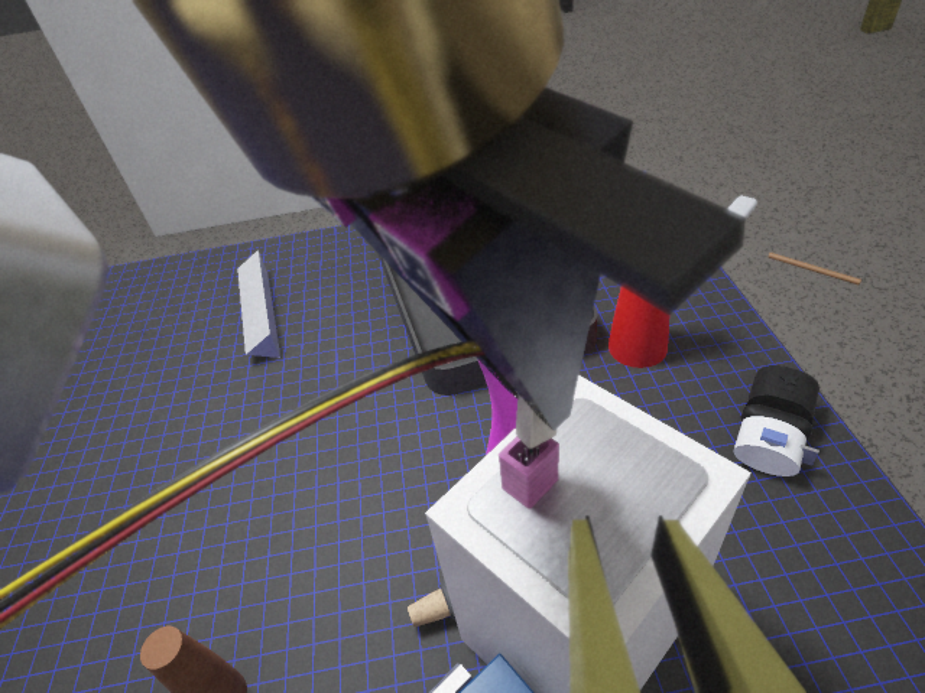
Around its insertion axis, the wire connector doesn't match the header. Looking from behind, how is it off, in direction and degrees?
Clockwise by 12.3°
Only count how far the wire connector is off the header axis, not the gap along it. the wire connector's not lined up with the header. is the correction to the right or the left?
to the left
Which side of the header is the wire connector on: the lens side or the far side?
the far side
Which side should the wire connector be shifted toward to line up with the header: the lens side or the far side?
the lens side
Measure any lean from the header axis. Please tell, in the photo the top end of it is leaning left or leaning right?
right
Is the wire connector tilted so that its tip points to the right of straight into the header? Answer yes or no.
no
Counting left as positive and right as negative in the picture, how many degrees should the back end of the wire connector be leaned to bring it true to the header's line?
5.4°
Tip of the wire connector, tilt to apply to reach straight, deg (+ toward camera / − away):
-6.2°
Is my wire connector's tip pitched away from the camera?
No.
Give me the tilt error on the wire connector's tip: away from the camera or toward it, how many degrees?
Toward the camera, 6.2°
